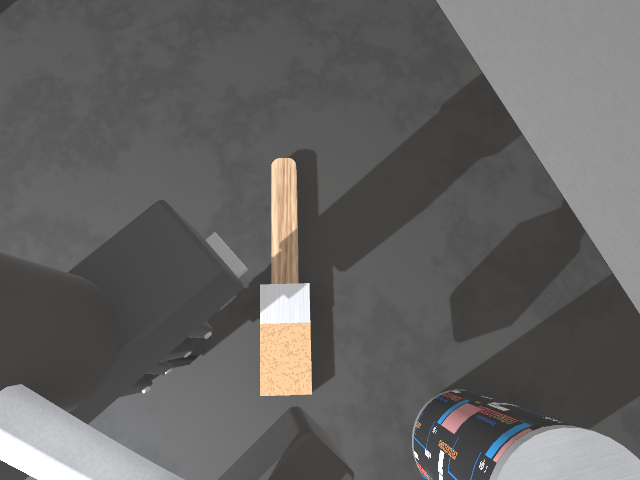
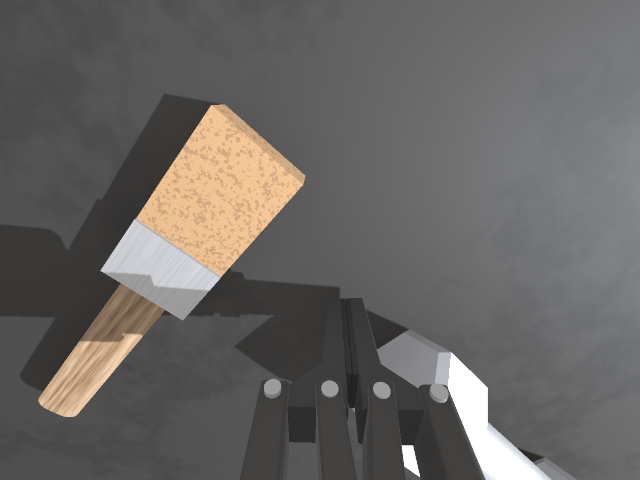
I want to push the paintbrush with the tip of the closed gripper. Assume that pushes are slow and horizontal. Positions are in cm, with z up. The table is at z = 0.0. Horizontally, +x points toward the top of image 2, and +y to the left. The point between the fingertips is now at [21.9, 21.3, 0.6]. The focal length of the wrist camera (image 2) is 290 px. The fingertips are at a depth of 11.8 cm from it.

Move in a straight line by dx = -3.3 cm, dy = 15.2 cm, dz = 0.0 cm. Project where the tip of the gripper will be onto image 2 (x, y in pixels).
[13, 367]

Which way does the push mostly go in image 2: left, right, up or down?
left

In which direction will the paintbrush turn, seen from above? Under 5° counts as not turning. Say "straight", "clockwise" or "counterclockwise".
clockwise

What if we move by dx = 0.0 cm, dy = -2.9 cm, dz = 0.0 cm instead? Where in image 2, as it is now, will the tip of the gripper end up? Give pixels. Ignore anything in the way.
[415, 314]
